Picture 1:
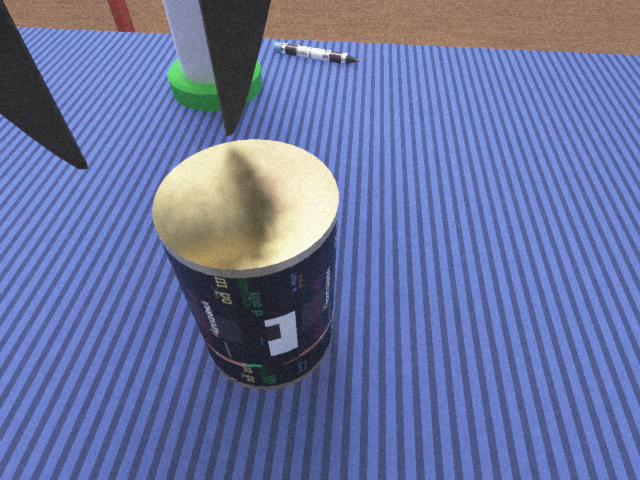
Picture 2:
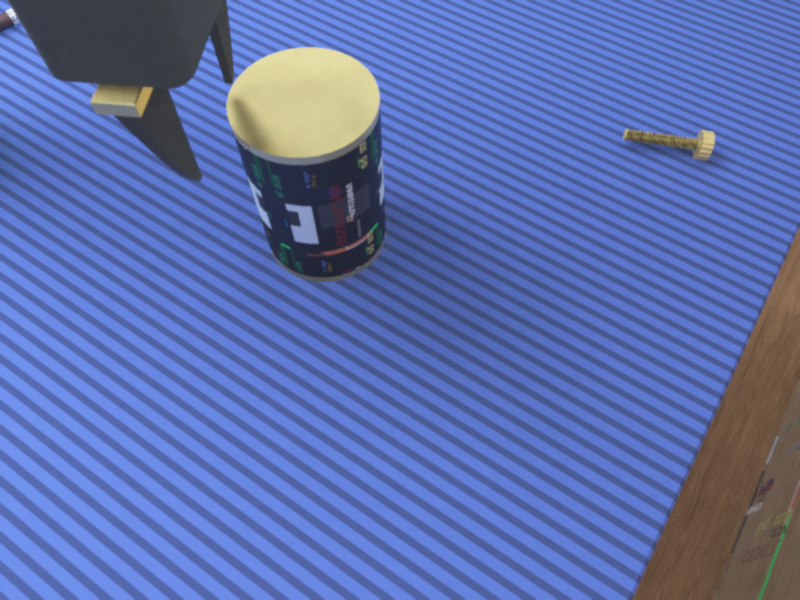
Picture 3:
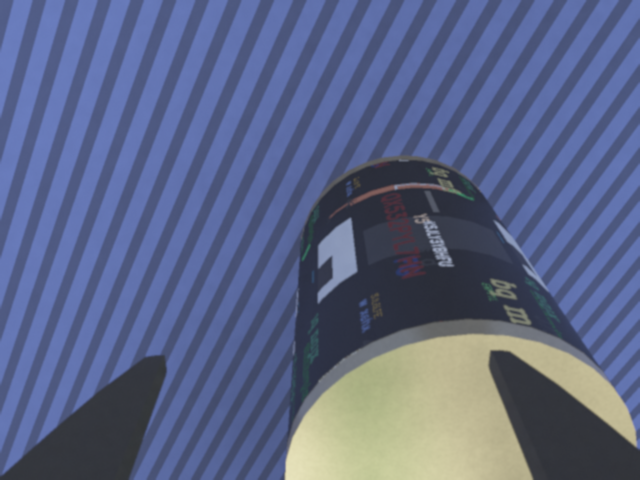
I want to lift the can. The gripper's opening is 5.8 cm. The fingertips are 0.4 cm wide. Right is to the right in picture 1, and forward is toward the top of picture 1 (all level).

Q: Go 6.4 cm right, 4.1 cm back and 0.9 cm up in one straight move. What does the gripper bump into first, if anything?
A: Nothing
